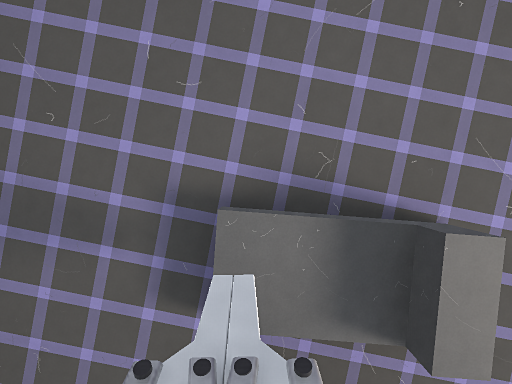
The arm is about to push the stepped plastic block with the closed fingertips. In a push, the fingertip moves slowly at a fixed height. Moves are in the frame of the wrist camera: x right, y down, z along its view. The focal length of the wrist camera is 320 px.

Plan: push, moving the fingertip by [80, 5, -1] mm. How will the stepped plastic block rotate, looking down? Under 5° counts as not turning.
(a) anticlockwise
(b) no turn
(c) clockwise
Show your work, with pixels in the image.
The push goes from [234, 286] to [449, 300].
In the image, it goes mostly right.
The center of mass is at [354, 278]. Projected to the push's height, it's at [369, 294].
The push's line passes through the center of mass.
Pushing right, through the center of mass, slides it with almost no turn.
Answer: b
